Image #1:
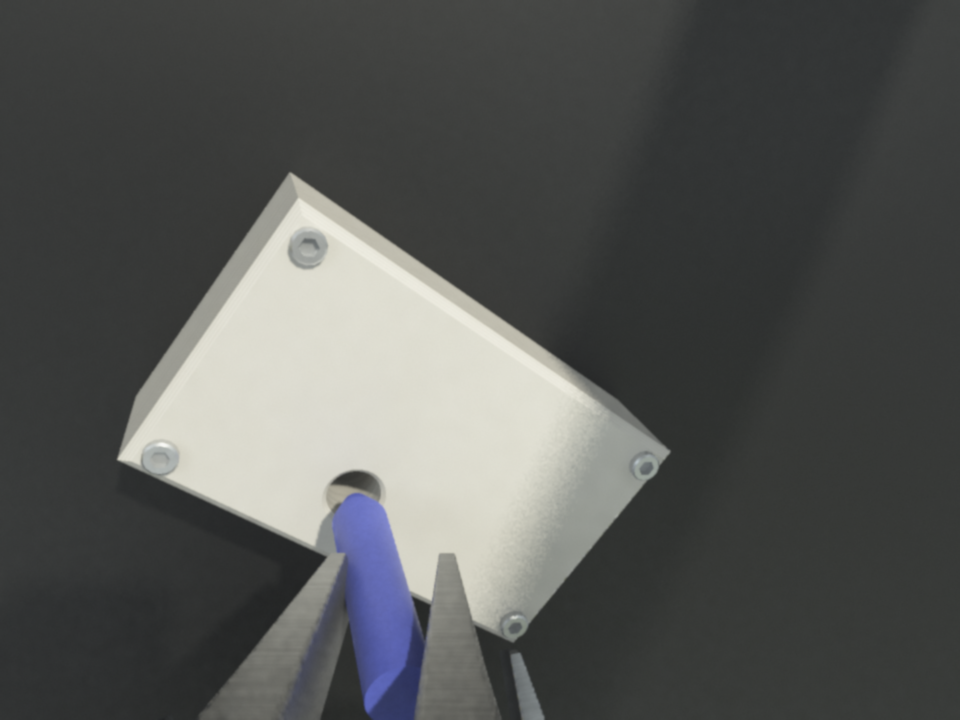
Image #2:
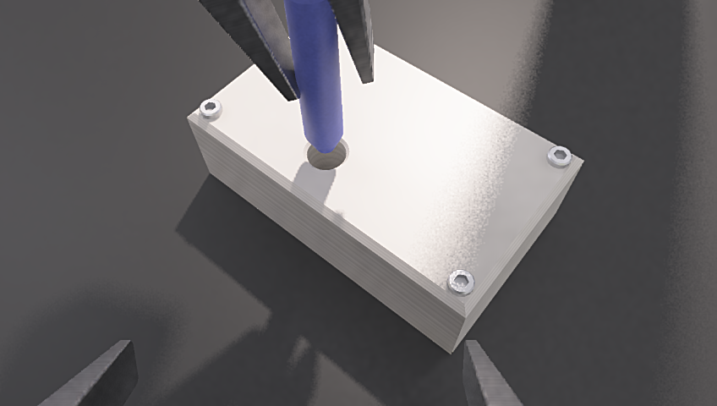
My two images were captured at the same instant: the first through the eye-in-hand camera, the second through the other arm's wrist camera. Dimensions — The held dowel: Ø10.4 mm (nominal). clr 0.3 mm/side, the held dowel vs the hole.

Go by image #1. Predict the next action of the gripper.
It's lined up and straight, so guide it straight in.
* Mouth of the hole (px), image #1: [354, 497]
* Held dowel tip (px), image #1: [355, 504]
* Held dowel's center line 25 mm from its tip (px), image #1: [374, 583]
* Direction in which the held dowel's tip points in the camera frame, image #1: [-0.27, -0.37, 0.89]
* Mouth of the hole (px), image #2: [326, 152]
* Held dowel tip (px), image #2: [325, 145]
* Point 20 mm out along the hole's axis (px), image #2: [320, 102]
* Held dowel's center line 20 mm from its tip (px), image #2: [320, 94]
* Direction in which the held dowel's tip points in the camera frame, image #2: [0.02, 0.53, 0.85]
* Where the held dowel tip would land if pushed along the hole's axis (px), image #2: [326, 151]
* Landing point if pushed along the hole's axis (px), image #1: [354, 497]
